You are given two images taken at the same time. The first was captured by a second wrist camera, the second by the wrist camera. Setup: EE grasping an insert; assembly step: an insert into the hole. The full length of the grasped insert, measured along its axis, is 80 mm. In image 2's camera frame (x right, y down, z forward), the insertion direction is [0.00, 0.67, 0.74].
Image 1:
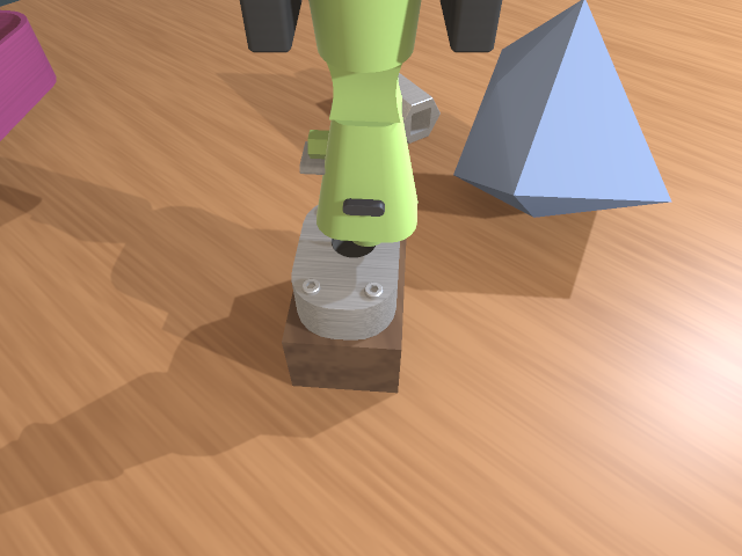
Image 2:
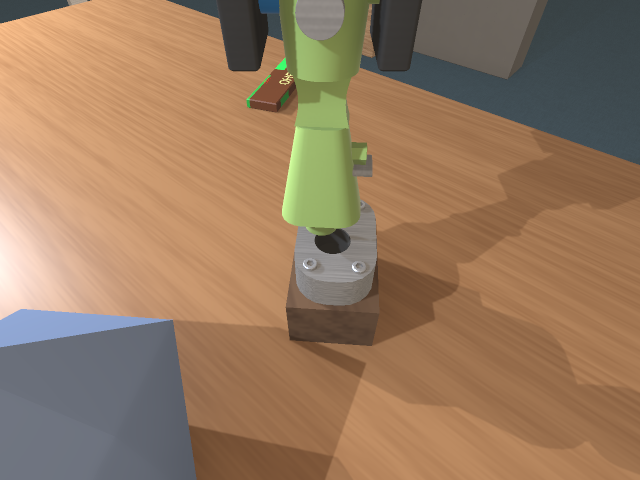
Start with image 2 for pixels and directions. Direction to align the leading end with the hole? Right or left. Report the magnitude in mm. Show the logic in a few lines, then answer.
Leading end at (321, 224), hole at (332, 240)
Gap along the axis ≈ 5.3 mm
Pushed straight in, it lands at (321, 236)
Its miss has a component of 11.2 px left
Scale that way ≈ 3.11 px/mm
Offset = 11.2 / 3.11 = 3.6 mm
So: Right, 3.6 mm
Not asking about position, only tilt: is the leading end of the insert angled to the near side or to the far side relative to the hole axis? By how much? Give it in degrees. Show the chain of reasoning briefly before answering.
Leading end at (321, 224)
50 mm back along its center line: (323, 55)
If it were straight, that would be at (322, 61)
The difference has a component of 7.0 px to the far side
At about 1.95 px/mm, that's 7.0 / 1.95 = 3.6 mm
Its top leans asin(3.6 / 50) = 4° that way, so its leading end points to the near side
So: Near side, 4°
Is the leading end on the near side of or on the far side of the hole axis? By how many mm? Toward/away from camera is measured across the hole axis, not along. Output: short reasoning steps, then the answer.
Image 2: leading end at (321, 224), hole at (332, 240)
Image 1: leading end at (367, 231), hole at (354, 240)
Let g be the gap along the axis, d the offset away from image 2's camera, and s the offset to the right in image 2
s ≈ -3.6 mm
In image 2 it looks 4.7 mm out along the axis: 0.67 g + 0.75 d + 0.02 s = 4.7
In image 1 it looks 2.3 mm out along the axis: 0.7 g - 0.71 d + 0.06 s = 2.3
Solving: g = 5.3 mm, d = 1.7 mm
So: Far side, 1.7 mm
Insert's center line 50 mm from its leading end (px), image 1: (365, 29)
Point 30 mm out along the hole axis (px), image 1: (350, 140)
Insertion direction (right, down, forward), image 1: [0.00, 0.64, 0.77]
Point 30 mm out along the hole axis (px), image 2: (335, 163)
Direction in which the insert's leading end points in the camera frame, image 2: [0.00, 0.72, 0.69]
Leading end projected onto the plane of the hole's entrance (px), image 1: (367, 246)
